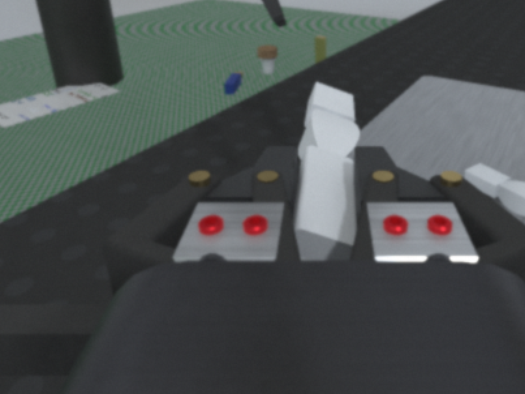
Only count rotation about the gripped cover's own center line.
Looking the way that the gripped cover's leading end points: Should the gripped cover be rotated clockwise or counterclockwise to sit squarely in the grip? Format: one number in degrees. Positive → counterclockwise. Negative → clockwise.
+21

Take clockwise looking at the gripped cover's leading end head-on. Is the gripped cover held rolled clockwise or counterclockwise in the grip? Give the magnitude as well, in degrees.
21 deg counterclockwise
